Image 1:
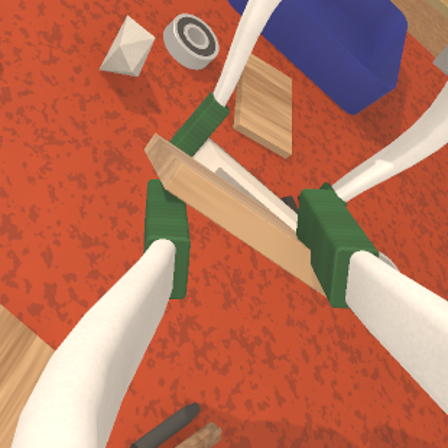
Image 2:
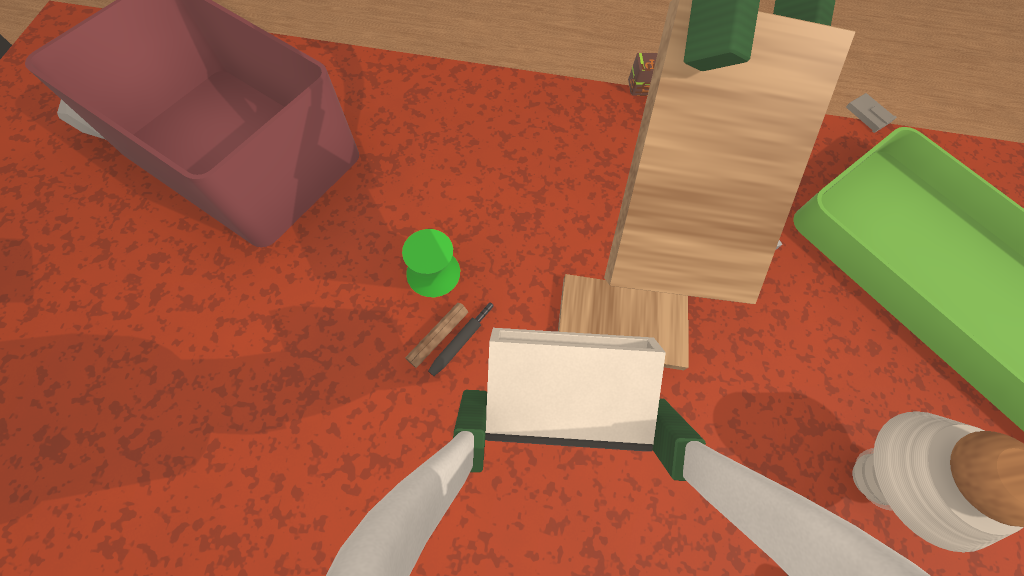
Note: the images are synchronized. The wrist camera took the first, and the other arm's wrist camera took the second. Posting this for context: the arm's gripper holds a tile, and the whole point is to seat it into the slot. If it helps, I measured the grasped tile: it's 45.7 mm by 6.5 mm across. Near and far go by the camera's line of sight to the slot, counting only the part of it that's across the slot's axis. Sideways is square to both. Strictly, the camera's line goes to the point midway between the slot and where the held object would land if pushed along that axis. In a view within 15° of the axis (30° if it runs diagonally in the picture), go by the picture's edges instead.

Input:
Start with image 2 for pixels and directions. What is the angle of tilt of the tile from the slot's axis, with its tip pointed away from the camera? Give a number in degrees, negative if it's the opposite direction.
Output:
5
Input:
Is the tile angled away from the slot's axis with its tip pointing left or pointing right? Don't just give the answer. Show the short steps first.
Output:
Tip at (679, 291)
50 mm back along its center line: (732, 117)
If it were straight, that would be at (703, 116)
The difference has a component of 26.2 px right
At about 3.96 px/mm, that's 26.2 / 3.96 = 6.6 mm
Its back end leans asin(6.6 / 50) = 8° that way, so its tip points left
Final answer: left
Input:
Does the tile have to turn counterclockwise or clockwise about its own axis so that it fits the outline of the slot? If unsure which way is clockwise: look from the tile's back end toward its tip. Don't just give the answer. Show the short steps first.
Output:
Across its tip, its midline runs from (606, 282) to (749, 300)
Matched to the slot, that would run from (604, 279) to (753, 303)
So it's rolled about 7° counterclockwise
Final answer: clockwise
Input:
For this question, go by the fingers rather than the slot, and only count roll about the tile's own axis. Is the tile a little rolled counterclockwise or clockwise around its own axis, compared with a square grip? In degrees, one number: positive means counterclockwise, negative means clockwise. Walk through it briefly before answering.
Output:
Across its tip, its midline runs from (606, 282) to (749, 300)
Square in the fingers, that would run from (628, 298) to (721, 286)
So it's rolled about 30° clockwise
Final answer: -30
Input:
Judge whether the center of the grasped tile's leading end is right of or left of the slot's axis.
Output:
right
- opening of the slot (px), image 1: (259, 216)
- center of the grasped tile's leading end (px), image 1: (206, 179)
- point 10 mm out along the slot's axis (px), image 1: (266, 227)
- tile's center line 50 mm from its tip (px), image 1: (237, 211)
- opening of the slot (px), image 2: (575, 339)
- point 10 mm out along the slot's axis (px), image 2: (577, 308)
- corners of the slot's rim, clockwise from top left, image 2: (500, 330), (647, 339), (654, 348), (498, 339)
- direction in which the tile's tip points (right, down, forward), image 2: [-0.15, 0.93, 0.34]
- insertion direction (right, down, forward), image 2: [-0.05, 0.97, 0.23]
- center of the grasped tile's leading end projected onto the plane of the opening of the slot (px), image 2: (671, 345)
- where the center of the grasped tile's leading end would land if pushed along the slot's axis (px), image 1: (199, 164)
